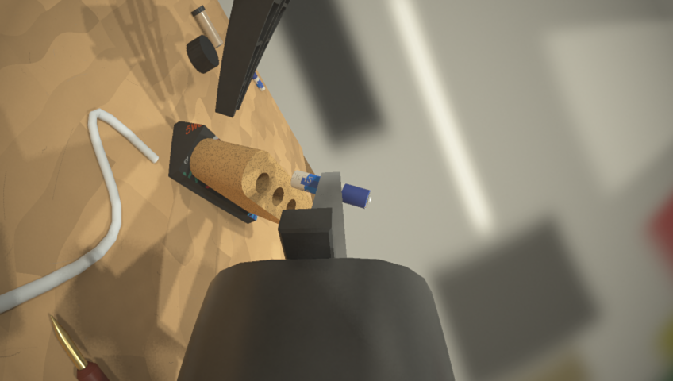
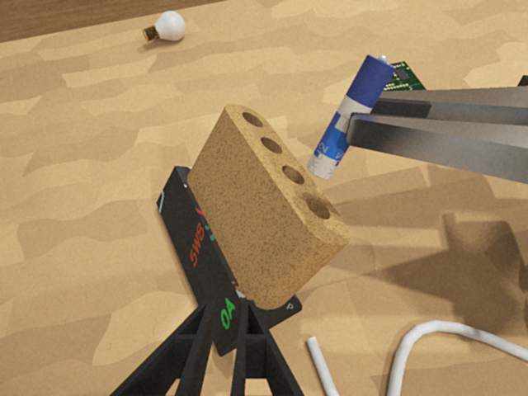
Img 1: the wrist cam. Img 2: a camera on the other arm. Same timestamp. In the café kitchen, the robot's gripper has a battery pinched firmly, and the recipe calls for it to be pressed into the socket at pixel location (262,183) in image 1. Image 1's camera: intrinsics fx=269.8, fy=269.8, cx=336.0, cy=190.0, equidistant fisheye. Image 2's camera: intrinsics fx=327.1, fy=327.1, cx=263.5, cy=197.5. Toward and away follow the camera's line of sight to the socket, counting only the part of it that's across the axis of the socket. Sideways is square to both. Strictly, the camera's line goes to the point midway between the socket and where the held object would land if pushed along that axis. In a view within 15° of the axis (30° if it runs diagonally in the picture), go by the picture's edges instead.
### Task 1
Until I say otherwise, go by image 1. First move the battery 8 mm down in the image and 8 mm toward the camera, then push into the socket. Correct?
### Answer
Not yet. Tilt the battery's tail end 9 degrees toward the camera, pivoting on its tip. Then make that move, and push it straight in.
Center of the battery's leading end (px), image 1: x=294, y=178
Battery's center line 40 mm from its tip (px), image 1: x=361, y=197
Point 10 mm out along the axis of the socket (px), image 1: x=276, y=187
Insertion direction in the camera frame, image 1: [-0.89, -0.25, 0.37]
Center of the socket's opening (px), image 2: x=318, y=208
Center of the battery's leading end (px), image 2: x=318, y=172
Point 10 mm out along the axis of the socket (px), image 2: x=333, y=192
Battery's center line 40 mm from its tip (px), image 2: x=375, y=72
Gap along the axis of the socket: 15 mm
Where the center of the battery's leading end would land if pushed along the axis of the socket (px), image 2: x=296, y=198
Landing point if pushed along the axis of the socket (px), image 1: x=274, y=172
